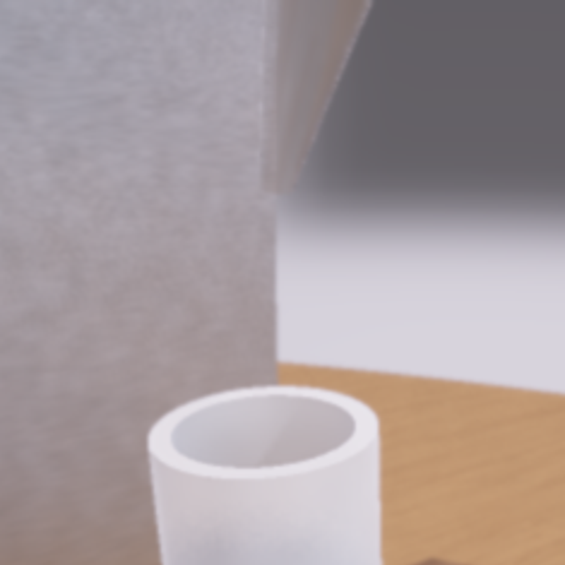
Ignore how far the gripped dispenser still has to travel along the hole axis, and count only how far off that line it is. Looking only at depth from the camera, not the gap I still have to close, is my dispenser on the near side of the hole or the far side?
It's on the near side.

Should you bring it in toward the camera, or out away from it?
Out away from it

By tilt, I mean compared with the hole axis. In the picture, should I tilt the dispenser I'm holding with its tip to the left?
No

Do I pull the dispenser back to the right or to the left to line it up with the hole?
left

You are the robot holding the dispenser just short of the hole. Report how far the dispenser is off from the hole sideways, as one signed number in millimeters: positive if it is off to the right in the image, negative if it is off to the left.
+1.3 mm

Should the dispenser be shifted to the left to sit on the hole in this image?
Yes

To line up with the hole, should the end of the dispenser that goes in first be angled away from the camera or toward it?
toward

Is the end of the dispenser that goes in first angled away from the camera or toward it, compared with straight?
away

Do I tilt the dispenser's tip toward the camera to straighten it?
Yes.
